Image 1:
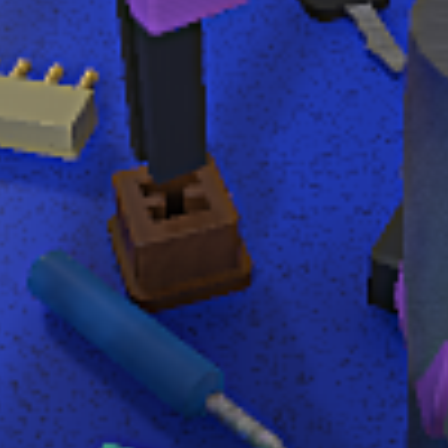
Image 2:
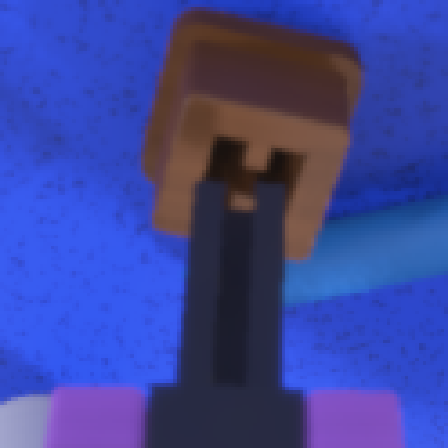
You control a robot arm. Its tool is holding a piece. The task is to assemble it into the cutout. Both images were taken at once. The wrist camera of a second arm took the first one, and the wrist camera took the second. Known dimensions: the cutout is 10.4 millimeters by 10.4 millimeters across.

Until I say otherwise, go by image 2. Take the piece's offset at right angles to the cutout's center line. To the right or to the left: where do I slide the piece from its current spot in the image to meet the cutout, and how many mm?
To the right, 1.0 mm

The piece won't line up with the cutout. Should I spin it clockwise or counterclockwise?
Spin it 13° clockwise.

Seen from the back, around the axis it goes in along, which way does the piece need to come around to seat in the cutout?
Clockwise

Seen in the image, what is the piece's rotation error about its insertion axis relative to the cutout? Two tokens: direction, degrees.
anticlockwise 13

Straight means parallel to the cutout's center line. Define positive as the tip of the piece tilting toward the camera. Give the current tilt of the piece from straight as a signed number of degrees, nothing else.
-2
